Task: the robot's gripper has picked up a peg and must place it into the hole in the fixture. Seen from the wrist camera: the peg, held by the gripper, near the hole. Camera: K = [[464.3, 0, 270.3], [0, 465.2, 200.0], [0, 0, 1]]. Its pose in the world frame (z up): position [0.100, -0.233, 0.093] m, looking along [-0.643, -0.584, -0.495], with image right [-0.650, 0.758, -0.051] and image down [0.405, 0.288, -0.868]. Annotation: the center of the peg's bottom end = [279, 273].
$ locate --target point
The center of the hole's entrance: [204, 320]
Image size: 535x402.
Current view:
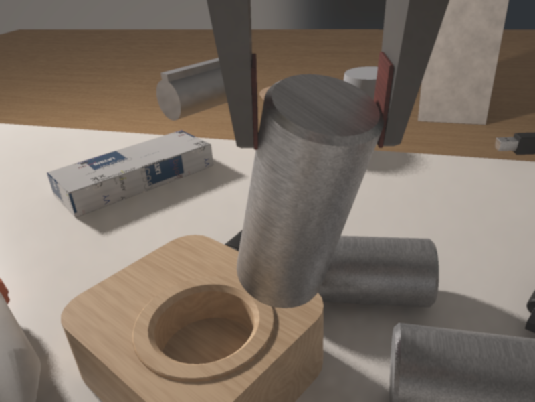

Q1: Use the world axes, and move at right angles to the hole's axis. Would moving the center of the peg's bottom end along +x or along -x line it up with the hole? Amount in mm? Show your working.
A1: Move right ≈ -26.4 mm, along [-0.74, 0.67, 0.00]
Move farther from the camera ≈ -2.2 mm, along [-0.67, -0.74, 0.00]
x: -26.4 × -0.74 + -2.2 × -0.67 = 21.0 mm
Answer: +x, 21.0 mm

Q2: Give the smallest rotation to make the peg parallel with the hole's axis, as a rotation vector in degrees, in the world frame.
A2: [18, -3, 0]

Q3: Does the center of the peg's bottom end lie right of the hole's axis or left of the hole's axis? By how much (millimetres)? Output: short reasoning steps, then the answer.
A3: Leading end at [279, 273], hole at [204, 320]
Gap along the axis ≈ 14.4 mm
Pushed straight in, it lands at [281, 306]
Its miss has a component of 77.9 px right
Scale that way ≈ 2.95 px/mm
Offset = 77.9 / 2.95 = 26.4 mm
Answer: right, 26.4 mm

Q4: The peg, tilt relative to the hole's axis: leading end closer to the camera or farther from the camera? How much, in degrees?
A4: farther, 16 degrees

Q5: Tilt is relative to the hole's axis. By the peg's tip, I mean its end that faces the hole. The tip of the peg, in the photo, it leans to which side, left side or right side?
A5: left

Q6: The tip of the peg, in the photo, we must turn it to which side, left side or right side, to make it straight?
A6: right

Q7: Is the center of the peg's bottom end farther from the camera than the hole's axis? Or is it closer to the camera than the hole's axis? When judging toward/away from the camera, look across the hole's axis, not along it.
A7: farther

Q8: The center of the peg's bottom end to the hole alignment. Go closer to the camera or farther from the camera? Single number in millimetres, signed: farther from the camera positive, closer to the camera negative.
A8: -2.2

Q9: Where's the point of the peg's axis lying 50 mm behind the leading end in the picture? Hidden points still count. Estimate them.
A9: [311, 155]

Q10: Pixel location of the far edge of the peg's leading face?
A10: [275, 243]

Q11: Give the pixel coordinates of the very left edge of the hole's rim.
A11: [153, 327]

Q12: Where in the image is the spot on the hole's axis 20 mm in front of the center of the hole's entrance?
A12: [196, 273]

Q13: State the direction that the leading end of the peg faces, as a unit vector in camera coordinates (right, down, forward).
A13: [-0.15, 0.71, 0.69]
